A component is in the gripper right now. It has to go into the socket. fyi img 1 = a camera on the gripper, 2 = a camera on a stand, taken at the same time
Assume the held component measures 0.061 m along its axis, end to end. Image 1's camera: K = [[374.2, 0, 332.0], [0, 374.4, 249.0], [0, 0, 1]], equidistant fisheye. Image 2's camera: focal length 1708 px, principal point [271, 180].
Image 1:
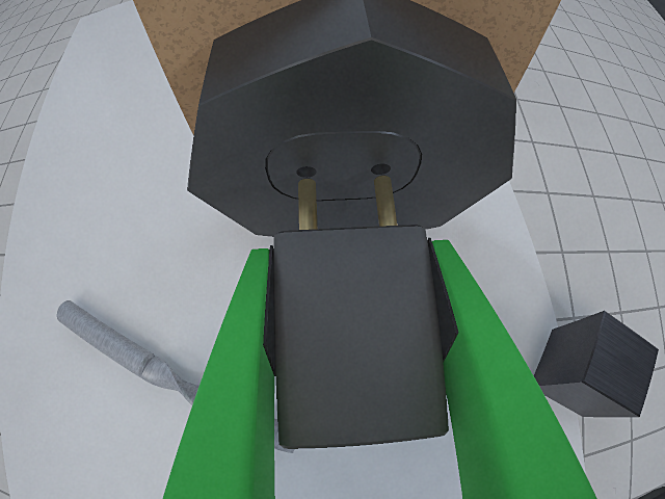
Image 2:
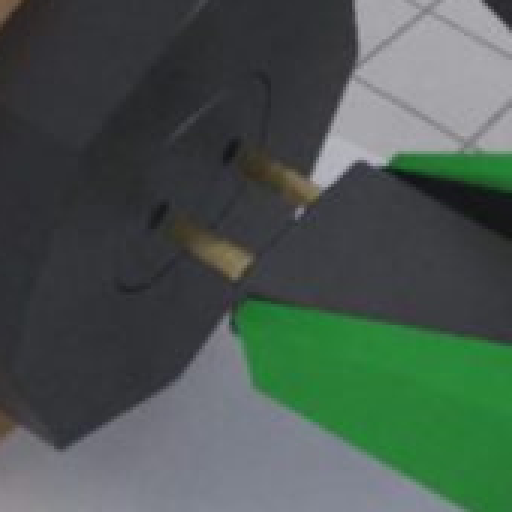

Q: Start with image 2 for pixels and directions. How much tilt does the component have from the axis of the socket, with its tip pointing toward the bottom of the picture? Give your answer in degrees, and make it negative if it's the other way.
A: 0

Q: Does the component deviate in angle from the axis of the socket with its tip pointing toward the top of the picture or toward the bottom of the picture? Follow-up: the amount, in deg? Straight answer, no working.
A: 0 deg
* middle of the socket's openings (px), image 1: [343, 170]
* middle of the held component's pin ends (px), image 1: [344, 179]
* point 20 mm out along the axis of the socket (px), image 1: [349, 243]
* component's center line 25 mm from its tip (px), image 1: [352, 275]
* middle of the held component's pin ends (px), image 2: [210, 191]
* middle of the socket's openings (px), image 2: [195, 182]
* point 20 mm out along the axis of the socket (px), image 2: [302, 245]
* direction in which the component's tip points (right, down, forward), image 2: [-0.82, -0.47, 0.33]
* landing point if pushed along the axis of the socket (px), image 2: [195, 182]
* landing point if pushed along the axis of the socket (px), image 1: [344, 170]
